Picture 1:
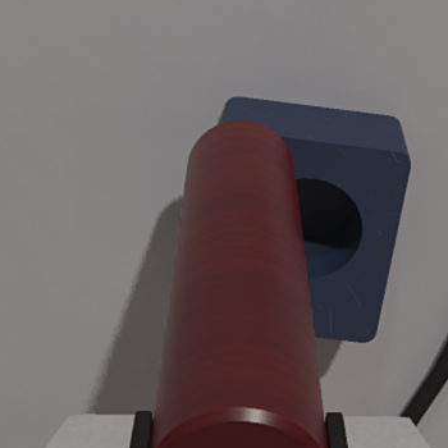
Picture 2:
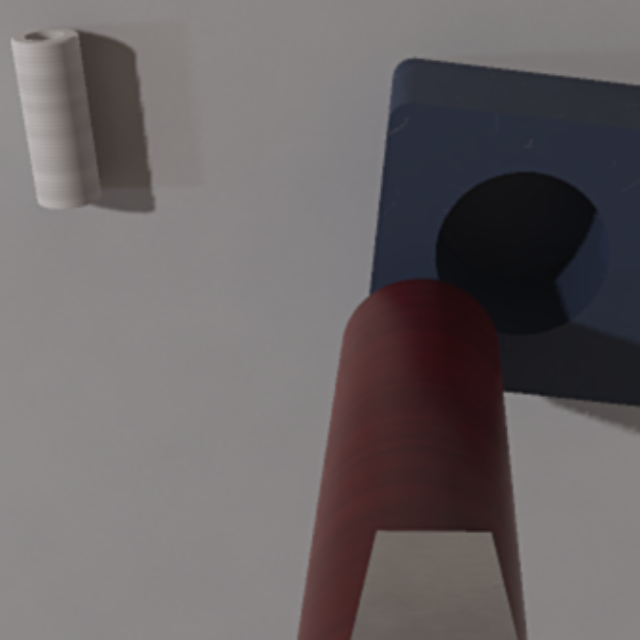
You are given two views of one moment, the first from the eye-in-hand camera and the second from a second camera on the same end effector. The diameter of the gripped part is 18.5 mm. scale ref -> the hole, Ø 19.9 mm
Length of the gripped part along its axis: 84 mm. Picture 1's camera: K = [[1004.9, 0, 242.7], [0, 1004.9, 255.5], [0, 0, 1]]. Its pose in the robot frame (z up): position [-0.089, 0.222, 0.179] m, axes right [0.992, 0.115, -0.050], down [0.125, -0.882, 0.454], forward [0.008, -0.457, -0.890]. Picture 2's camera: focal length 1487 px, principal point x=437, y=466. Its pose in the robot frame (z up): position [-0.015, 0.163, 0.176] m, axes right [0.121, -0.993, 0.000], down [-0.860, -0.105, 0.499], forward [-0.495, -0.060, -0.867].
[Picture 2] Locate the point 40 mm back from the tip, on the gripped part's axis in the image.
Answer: x=416, y=514
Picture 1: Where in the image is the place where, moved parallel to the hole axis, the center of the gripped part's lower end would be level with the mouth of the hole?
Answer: x=240, y=168
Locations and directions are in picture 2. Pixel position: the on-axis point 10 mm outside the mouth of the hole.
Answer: x=526, y=290
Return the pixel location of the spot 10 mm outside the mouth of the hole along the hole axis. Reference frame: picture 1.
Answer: x=306, y=255
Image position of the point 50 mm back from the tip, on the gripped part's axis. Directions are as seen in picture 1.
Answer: x=239, y=315
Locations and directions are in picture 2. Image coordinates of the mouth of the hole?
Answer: x=522, y=255
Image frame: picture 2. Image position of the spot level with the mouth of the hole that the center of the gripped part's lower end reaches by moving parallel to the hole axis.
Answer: x=420, y=348
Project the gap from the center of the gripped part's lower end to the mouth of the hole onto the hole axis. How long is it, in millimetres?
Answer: 0.6 mm
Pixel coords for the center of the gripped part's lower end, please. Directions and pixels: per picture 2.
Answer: x=420, y=350
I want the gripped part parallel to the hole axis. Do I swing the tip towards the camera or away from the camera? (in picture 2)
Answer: Towards
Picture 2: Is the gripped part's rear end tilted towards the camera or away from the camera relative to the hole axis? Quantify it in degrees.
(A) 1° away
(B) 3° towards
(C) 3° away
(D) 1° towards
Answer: B
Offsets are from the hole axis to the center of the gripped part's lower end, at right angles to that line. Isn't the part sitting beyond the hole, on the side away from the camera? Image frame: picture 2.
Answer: Yes
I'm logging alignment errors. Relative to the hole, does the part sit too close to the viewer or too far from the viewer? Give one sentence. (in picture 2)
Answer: It sits too far from the viewer.
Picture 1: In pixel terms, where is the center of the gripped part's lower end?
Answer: x=240, y=169
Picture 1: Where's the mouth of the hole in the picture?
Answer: x=306, y=229
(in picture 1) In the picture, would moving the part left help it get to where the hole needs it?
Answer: No
